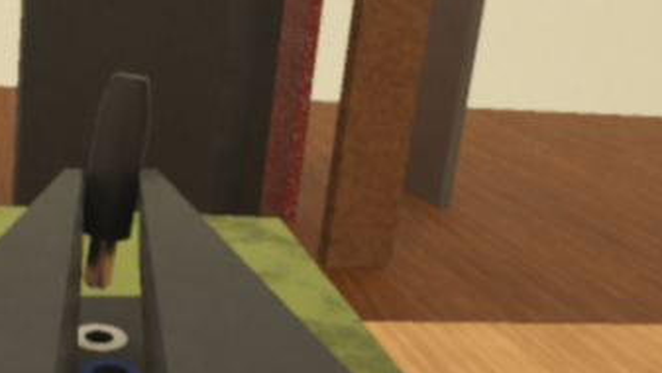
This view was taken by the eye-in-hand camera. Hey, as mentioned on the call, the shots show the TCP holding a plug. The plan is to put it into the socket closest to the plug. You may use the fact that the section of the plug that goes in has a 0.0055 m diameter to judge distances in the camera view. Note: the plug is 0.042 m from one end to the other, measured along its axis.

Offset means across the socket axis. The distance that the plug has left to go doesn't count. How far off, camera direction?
1.4 mm too far from the camera.

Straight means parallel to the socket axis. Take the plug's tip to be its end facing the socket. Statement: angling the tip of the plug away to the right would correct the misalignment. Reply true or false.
true

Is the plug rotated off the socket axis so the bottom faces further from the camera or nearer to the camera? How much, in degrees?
4° nearer

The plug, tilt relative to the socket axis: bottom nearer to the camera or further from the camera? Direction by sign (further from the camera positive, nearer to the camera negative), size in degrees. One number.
-4

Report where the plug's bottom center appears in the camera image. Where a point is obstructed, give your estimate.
x=96, y=286

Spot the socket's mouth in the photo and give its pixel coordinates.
x=99, y=337

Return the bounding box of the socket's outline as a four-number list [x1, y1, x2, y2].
[84, 330, 114, 344]

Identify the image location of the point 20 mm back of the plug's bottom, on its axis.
x=112, y=188

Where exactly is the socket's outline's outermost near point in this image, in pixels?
x=98, y=344

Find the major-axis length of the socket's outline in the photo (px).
30

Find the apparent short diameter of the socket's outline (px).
14

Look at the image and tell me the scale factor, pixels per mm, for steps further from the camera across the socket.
2.3

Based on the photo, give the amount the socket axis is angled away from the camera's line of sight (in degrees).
63

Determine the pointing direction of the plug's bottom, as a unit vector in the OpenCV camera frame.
[-0.16, 0.97, 0.18]

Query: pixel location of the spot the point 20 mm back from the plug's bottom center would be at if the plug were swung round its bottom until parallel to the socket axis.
x=103, y=188

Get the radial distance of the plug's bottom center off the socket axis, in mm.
2.0
